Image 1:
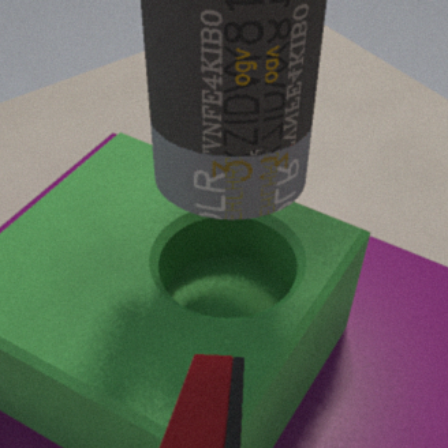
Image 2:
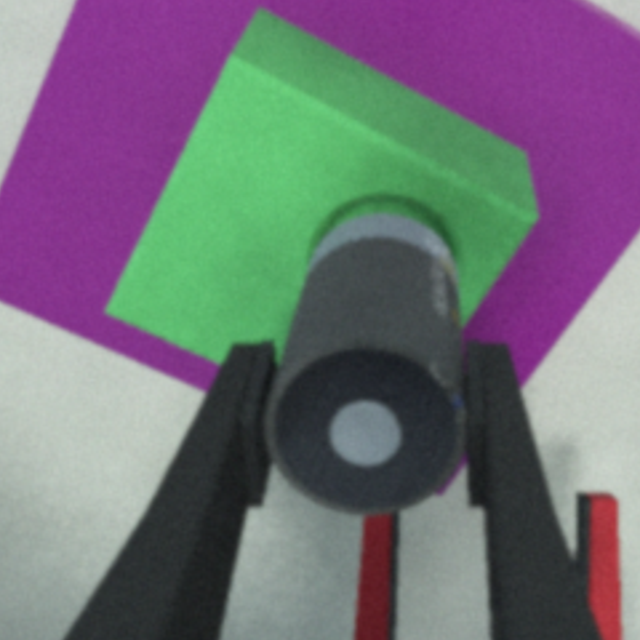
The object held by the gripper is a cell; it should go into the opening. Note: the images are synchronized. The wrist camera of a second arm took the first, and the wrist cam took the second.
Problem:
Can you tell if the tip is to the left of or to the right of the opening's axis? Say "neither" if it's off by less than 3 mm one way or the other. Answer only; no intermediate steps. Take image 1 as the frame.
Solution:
neither
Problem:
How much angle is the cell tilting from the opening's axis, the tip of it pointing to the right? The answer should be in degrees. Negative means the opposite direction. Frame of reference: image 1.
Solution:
0
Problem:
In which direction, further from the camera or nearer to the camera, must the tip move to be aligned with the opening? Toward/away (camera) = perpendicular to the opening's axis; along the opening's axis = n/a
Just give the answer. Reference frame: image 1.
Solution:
nearer
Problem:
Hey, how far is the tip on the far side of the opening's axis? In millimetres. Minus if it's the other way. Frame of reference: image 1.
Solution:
6.0
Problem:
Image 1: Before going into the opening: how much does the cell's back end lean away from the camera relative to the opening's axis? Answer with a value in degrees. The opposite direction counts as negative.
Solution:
7
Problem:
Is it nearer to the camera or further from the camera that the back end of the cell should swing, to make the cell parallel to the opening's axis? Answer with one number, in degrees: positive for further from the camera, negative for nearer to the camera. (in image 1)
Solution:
-7
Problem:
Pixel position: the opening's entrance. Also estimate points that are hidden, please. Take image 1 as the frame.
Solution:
[228, 258]
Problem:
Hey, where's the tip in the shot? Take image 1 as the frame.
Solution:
[230, 176]
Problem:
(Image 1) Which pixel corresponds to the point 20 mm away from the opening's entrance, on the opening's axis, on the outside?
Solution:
[228, 193]
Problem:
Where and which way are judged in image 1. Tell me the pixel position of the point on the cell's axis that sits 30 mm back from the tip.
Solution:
[233, 35]
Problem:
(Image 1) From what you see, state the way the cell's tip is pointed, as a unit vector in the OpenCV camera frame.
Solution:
[-0.03, 0.70, 0.71]
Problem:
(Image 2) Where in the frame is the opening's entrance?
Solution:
[385, 265]
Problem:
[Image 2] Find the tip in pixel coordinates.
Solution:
[382, 284]
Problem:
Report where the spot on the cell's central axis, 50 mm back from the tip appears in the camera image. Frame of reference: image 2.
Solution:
[369, 397]
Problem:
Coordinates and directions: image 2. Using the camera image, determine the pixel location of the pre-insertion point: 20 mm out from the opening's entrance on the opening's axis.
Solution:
[381, 309]
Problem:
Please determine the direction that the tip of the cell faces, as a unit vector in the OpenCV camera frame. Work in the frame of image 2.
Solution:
[-0.01, -0.36, 0.93]
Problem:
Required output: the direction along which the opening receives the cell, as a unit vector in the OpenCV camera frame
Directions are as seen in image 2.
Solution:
[0.00, -0.47, 0.88]
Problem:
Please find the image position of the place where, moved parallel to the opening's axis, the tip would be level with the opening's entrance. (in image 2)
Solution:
[386, 242]
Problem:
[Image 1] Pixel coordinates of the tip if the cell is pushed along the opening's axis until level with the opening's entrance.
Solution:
[230, 240]
